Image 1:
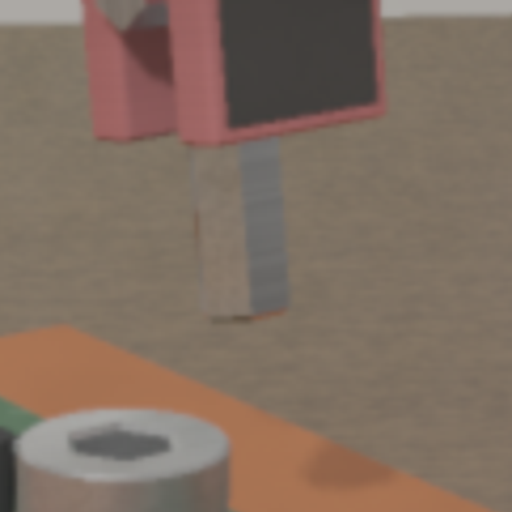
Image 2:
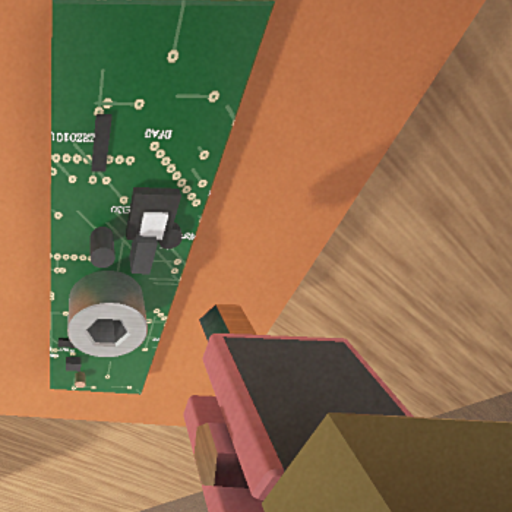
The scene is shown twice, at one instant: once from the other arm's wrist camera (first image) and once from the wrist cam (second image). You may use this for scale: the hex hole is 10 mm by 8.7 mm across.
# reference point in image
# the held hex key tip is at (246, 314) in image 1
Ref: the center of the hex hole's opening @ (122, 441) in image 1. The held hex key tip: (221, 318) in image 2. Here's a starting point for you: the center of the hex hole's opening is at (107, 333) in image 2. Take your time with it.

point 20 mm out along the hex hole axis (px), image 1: (122, 222)

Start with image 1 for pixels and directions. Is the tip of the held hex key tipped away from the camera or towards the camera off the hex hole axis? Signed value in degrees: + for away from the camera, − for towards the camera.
-6.7

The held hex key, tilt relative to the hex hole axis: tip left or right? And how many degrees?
right, 5.2°

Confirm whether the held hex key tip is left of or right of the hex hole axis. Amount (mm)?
right, 11 mm
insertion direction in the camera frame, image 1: [0.03, 0.91, 0.42]
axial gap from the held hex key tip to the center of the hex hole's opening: 5 mm
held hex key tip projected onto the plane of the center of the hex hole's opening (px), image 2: (215, 301)

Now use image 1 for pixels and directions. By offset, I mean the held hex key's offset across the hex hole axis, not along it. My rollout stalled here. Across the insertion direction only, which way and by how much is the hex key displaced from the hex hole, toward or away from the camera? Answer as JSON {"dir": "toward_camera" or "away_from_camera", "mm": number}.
{"dir": "away_from_camera", "mm": 22}
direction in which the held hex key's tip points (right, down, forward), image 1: [0.11, 0.95, 0.30]
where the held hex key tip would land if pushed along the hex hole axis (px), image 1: (245, 367)
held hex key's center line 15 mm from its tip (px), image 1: (234, 156)

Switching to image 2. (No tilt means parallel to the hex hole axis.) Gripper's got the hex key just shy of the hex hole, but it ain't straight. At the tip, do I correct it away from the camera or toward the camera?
Toward

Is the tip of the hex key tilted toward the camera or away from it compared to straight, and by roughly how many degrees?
Away from the camera, 8.2°
